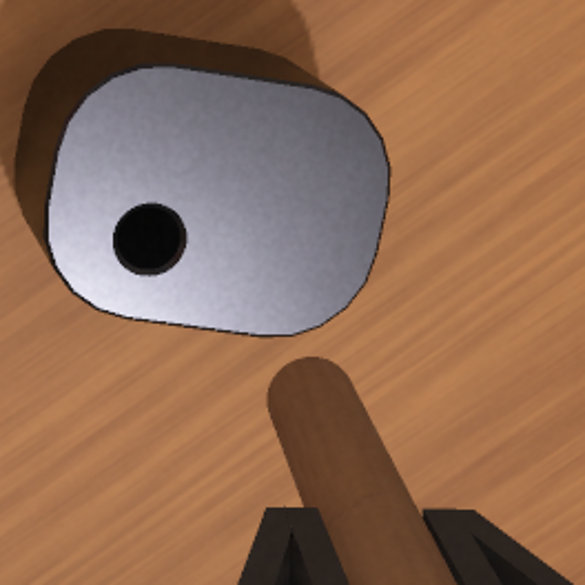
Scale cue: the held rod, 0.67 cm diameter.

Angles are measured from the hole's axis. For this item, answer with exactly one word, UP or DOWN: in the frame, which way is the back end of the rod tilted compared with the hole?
UP
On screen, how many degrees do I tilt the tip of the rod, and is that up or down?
2°, up
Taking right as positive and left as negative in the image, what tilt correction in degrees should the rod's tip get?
-8°
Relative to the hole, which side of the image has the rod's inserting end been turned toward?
Right
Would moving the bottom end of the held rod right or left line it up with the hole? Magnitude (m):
right, 0.001 m
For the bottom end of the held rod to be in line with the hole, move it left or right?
right
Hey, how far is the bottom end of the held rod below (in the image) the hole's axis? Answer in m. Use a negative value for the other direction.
-0.005
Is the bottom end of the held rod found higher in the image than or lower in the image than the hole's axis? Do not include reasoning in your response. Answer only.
higher
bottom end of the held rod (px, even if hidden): [309, 397]
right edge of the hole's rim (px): [181, 238]
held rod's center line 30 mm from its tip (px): [368, 529]
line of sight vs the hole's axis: 17 degrees
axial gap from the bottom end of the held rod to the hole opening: 0.071 m
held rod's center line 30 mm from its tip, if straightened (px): [429, 539]
